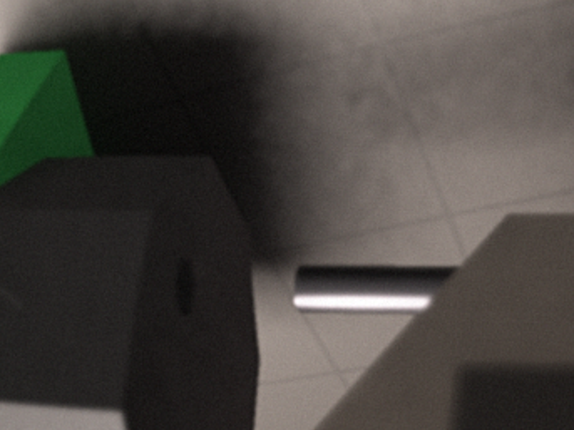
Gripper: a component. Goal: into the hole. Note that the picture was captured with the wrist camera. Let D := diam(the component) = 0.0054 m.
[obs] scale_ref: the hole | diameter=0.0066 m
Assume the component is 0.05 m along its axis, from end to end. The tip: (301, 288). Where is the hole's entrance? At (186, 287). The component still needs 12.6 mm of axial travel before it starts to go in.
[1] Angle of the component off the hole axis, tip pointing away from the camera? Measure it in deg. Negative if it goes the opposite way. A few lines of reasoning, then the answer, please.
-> Tip at (301, 288)
10 mm back along its center line: (387, 289)
If it were straight, that would be at (388, 290)
The difference has a component of 1.1 px nearer to the camera
At about 0.98 px/mm, that's 1.1 / 0.98 = 1.1 mm
Its tail end leans asin(1.1 / 10) = 6° that way, so its tip points further from the camera
Answer: 6

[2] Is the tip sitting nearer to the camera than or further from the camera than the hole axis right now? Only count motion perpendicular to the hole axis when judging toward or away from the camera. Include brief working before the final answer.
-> Tip at (301, 288), hole at (186, 287)
Gap along the axis ≈ 12.6 mm
Pushed straight in, it lands at (196, 285)
Its miss has a component of 10.4 px further from the camera
Scale that way ≈ 2.77 px/mm
Offset = 10.4 / 2.77 = 3.8 mm
Answer: further

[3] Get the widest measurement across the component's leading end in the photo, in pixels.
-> 47 px

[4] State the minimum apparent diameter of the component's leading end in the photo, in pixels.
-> 14 px

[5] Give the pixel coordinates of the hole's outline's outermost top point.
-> (186, 257)

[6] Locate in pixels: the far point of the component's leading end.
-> (308, 288)

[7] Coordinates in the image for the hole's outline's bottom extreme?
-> (185, 316)

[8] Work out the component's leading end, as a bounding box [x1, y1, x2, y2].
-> [294, 265, 308, 312]

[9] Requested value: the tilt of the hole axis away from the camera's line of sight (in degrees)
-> 71 degrees
